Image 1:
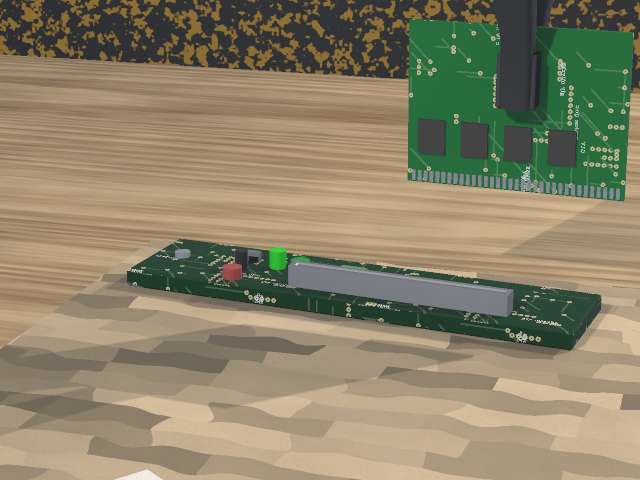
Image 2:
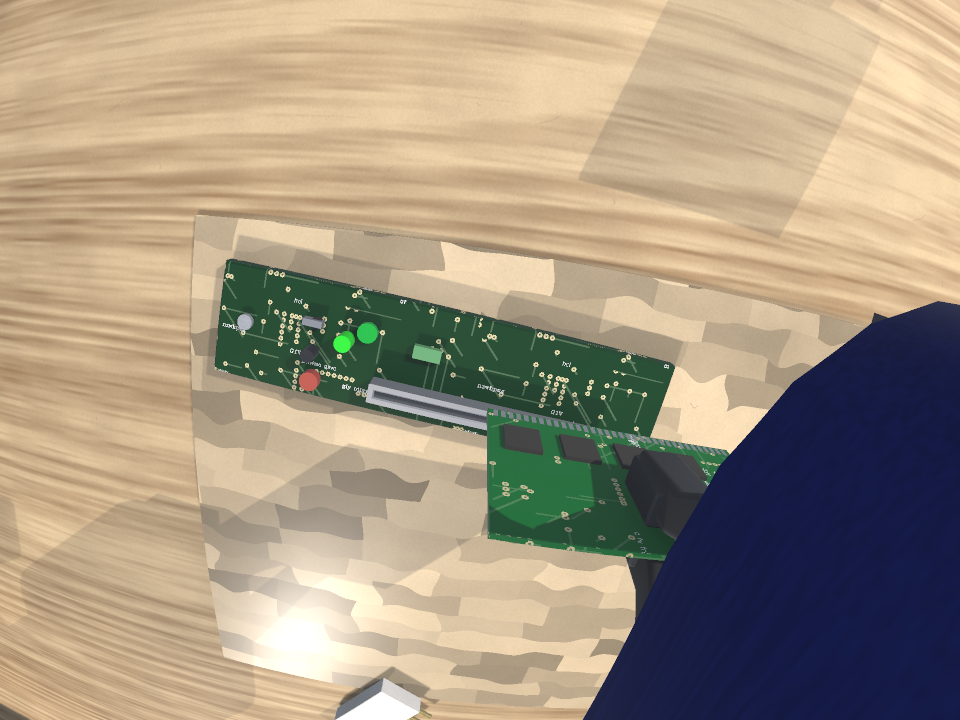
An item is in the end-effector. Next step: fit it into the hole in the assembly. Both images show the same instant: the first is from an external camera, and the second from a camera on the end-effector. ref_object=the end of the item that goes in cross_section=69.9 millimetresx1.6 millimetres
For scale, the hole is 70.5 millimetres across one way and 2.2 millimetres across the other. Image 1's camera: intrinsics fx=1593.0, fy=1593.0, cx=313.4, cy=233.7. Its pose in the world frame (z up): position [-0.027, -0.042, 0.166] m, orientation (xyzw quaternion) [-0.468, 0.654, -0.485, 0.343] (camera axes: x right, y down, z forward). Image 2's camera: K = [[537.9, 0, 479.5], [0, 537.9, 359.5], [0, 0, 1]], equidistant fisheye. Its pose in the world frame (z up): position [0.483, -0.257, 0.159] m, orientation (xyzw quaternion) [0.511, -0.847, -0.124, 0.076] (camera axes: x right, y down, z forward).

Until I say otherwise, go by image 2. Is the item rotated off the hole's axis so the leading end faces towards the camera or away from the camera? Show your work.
If it were straight, the item would be seen about 28° from end-on
It's seen about 30° from end-on
Its tail end leans 30 - 28 = 2° away from the camera, so its leading end points towards the camera
=> Towards

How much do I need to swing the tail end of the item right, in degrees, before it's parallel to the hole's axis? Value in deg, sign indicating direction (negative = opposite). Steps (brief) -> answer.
Leading end at (614,433)
30 mm back along its center line: (643,493)
If it were straight, that would be at (645,489)
The difference has a component of 2.6 px left
At about 4.48 px/mm, that's 2.6 / 4.48 = 0.6 mm
Its tail end leans asin(0.6 / 30) = 1° that way, so its leading end points right
=> 1

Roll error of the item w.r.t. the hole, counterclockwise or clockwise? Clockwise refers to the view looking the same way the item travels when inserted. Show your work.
Across its leading end, its midline runs from (492,411) to (721,451)
Matched to the hole, that would run from (493,406) to (719,455)
So it's rolled about 2° counterclockwise
=> Counterclockwise

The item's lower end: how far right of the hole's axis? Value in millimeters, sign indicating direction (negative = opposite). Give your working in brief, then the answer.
Leading end at (614,433), hole at (482,419)
Gap along the axis ≈ 28.7 mm
Pushed straight in, it lands at (593,396)
Its miss has a component of 114.3 px right
Scale that way ≈ 3.16 px/mm
Offset = 114.3 / 3.16 = 36.2 mm
=> 36.2
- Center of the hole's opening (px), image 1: (398,277)
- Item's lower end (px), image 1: (513,190)
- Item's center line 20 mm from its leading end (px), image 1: (515,129)
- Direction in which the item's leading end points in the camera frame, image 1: [0.01, 0.95, 0.32]
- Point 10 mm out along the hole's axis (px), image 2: (482,432)
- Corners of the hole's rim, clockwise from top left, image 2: (376,391), (585,439), (583,444), (375,398)
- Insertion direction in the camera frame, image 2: [0.00, -0.29, 0.96]
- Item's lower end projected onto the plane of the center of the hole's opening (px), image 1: (510,275)

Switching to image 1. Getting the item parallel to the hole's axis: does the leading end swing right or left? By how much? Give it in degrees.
Left, 1 degree
